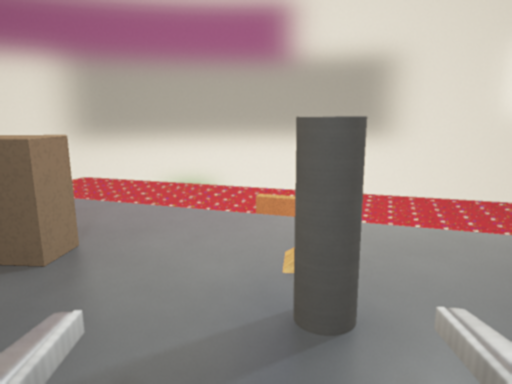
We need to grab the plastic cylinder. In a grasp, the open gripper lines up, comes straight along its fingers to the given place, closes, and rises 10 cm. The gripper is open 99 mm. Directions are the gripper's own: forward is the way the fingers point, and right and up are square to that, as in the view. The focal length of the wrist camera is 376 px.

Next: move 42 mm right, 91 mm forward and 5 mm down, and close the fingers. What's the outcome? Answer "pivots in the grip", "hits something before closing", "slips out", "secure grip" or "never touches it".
secure grip

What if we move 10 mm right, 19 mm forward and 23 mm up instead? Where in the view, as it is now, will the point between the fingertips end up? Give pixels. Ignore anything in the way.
[290, 221]

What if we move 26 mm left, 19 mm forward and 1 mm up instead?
[179, 285]

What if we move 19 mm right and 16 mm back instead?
[338, 354]

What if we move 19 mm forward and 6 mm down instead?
[258, 304]

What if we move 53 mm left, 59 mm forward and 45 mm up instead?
[127, 143]

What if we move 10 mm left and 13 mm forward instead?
[225, 297]

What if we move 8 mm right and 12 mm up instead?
[289, 280]

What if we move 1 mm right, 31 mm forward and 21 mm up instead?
[261, 218]
